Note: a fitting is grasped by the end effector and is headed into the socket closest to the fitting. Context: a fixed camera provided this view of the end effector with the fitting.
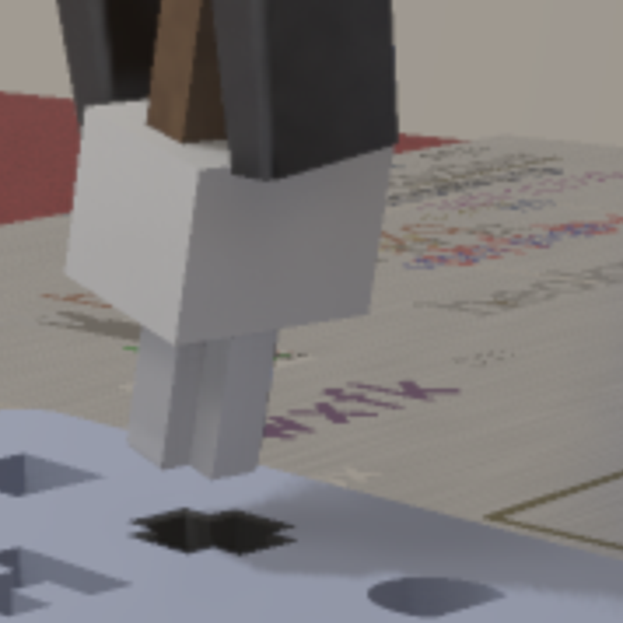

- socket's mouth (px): [211, 531]
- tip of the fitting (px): [193, 449]
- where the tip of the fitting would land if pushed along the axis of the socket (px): [194, 530]

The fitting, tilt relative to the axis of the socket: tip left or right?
left

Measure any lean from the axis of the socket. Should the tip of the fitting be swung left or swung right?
It should be swung right.

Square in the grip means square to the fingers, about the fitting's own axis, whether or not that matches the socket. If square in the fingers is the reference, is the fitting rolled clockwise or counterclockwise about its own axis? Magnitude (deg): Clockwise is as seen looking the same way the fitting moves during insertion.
0°

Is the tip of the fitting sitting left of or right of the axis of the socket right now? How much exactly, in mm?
1.7 mm left

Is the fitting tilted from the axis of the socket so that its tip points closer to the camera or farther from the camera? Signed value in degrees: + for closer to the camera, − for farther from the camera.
-11

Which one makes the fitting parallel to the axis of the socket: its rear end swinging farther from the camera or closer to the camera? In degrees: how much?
11° farther

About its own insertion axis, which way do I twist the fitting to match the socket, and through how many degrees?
Counterclockwise, through 7 degrees.
